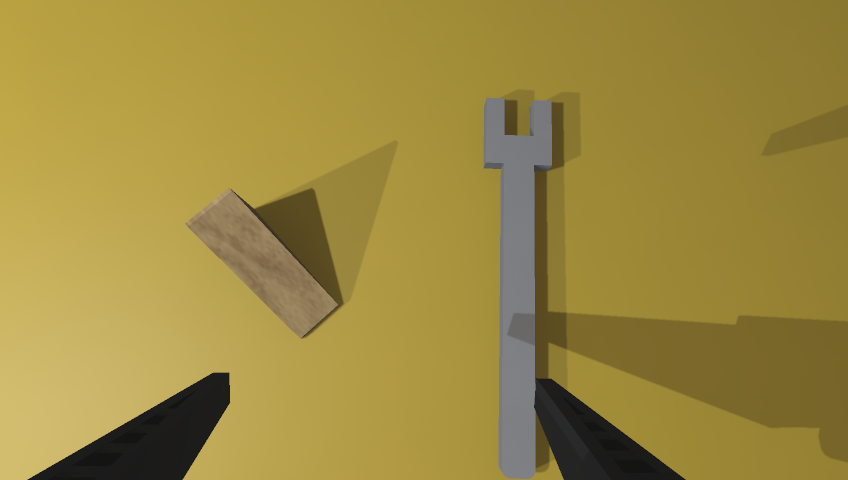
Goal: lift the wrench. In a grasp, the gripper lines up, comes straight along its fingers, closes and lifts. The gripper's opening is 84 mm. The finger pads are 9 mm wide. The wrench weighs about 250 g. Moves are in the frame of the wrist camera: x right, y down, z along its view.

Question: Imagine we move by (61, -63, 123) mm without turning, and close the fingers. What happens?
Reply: It's held firmly, and lifts cleanly.

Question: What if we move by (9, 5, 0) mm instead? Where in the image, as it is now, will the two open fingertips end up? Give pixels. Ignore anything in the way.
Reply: (264, 406) and (569, 411)

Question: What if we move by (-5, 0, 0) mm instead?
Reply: (211, 387) and (517, 392)

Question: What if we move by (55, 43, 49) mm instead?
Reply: (429, 464) and (654, 467)

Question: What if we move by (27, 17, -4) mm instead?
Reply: (325, 454) and (637, 458)
